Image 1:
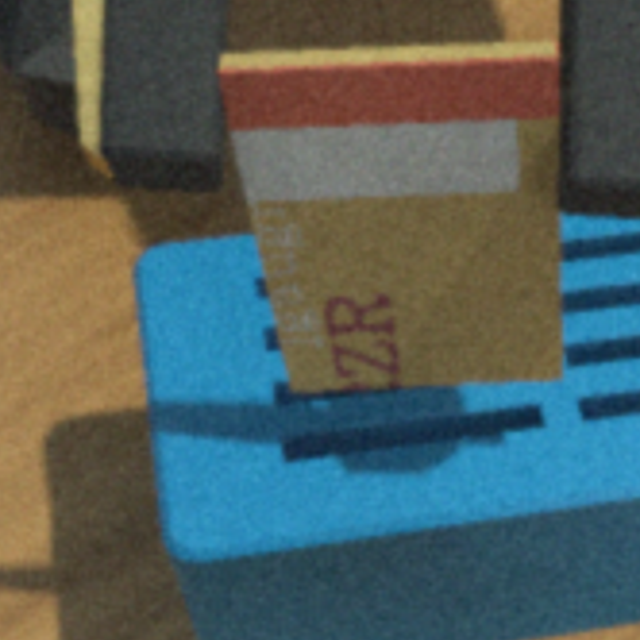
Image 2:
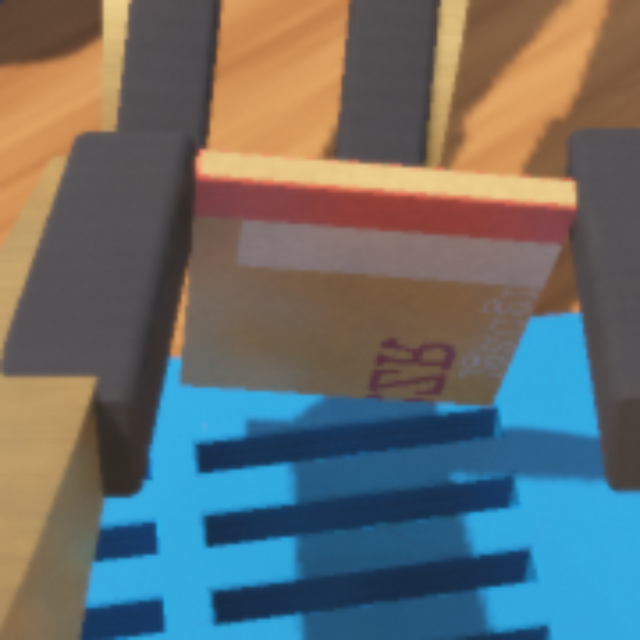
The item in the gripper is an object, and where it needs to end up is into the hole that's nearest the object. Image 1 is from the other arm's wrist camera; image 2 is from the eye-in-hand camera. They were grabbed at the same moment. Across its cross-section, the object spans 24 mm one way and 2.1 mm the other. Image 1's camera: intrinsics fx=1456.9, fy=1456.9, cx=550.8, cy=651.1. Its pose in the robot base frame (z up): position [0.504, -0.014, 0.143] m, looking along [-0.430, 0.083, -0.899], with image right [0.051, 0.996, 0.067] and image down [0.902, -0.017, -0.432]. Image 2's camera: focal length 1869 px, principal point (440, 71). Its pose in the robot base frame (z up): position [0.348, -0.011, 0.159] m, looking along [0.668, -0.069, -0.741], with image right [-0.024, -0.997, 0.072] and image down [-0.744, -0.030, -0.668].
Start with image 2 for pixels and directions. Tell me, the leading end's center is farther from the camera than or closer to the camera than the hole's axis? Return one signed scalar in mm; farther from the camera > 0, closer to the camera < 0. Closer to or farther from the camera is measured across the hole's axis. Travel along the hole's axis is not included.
-0.2

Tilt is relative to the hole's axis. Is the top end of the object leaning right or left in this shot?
Right.

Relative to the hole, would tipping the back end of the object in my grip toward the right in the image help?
No

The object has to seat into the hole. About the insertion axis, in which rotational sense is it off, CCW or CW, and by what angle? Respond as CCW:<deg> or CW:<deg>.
CW:10

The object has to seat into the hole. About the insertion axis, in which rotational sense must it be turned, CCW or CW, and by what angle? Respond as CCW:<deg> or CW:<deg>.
CCW:10

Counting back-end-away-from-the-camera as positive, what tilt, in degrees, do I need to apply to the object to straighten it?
9 degrees
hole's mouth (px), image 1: (413, 431)
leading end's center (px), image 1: (427, 378)
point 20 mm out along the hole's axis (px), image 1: (408, 291)
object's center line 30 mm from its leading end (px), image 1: (390, 79)
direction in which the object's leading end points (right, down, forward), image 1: [0.02, 0.56, 0.83]
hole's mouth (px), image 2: (351, 438)
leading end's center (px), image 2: (337, 384)
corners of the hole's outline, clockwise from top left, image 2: (195, 442), (498, 405), (505, 434), (199, 472)
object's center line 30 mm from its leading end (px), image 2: (386, 193)
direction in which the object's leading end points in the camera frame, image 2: [-0.15, 0.54, 0.83]
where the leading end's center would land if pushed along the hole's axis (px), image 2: (334, 439)
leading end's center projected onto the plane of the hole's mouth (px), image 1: (428, 430)
